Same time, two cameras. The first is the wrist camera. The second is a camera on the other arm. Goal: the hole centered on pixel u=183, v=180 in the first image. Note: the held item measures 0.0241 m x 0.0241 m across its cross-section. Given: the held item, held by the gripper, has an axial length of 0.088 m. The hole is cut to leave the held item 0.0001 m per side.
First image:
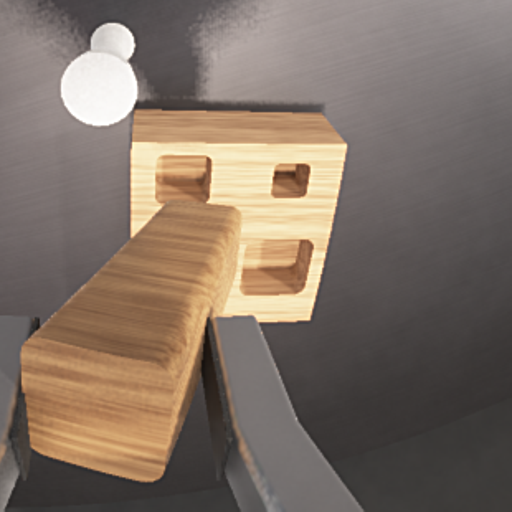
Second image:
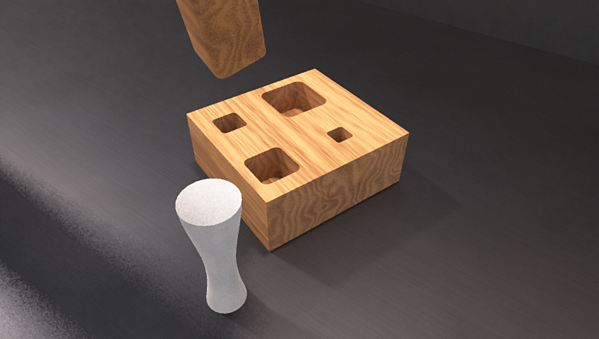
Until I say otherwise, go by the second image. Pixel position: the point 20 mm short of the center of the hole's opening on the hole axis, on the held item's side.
[270, 135]
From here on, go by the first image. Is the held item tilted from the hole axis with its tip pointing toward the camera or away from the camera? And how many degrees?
away, 17°
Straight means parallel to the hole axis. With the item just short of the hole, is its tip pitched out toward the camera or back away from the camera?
Back away from the camera
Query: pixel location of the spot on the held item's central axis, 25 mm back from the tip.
[182, 271]
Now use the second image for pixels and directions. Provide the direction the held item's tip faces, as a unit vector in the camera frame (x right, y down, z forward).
[0.04, 0.45, 0.89]
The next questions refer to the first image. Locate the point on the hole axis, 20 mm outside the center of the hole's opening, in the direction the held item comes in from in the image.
[185, 203]
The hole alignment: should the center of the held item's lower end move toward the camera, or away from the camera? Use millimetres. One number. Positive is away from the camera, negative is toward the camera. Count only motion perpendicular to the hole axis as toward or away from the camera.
+17.2
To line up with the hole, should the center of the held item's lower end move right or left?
left
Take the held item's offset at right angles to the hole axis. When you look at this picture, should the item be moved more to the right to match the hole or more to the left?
left
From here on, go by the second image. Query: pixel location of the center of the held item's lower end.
[229, 49]
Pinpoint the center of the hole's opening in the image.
[271, 165]
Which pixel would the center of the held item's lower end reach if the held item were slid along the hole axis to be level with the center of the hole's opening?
[243, 177]
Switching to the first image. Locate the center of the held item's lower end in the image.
[199, 241]
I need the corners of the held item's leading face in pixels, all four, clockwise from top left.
[163, 198], [243, 207], [235, 283], [158, 272]
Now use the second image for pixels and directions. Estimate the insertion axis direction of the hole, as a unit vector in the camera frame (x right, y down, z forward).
[-0.01, 0.74, 0.67]
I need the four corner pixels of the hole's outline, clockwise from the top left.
[241, 161], [278, 145], [302, 168], [264, 186]
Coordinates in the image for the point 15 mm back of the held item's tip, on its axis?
[222, 22]
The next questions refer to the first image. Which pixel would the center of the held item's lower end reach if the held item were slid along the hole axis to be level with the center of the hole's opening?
[186, 143]
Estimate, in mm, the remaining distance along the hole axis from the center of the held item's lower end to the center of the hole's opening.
73.0 mm
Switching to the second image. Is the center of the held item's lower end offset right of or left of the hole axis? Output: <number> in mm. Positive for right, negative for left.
-15.6
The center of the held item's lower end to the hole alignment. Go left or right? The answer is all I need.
right
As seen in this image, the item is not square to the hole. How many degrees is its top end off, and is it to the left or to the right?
5 degrees, to the left
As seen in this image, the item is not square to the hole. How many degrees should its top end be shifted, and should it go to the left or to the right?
5 degrees, to the right
